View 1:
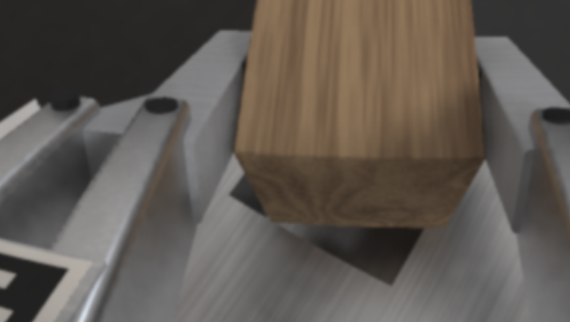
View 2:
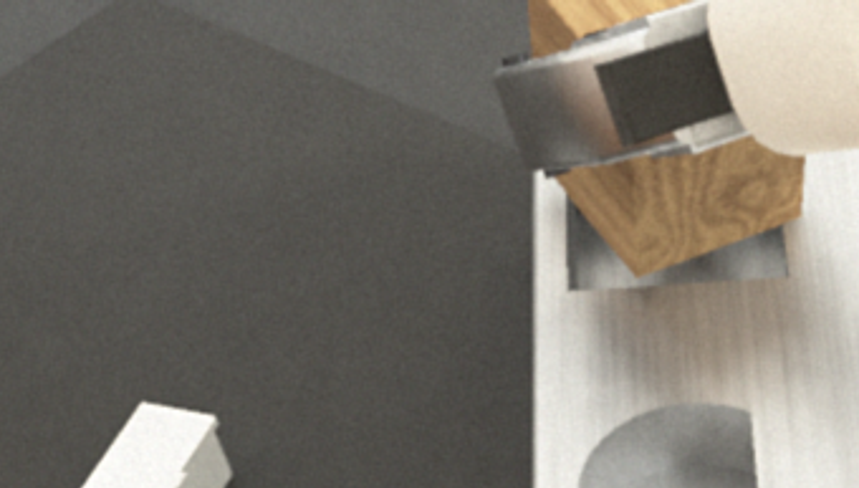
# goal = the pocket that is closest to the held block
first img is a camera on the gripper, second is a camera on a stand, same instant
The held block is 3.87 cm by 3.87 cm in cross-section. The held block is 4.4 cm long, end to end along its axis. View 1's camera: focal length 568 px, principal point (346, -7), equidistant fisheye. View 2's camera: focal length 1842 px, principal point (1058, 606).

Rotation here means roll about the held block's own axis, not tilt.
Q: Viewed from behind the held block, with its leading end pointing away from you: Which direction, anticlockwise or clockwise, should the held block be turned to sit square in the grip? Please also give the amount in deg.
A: 0.0 deg
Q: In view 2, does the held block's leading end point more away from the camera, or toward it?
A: Away
